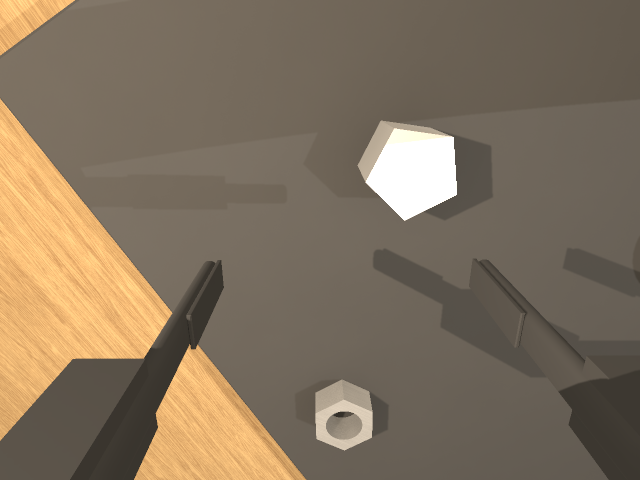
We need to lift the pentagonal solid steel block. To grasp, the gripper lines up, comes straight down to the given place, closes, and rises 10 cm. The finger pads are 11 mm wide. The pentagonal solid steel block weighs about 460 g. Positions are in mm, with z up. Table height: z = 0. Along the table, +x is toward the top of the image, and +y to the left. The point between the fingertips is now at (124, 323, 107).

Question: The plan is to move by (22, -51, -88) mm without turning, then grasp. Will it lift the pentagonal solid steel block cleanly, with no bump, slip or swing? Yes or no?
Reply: Yes

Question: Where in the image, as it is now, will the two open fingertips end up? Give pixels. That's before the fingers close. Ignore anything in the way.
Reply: (349, 164) and (513, 164)
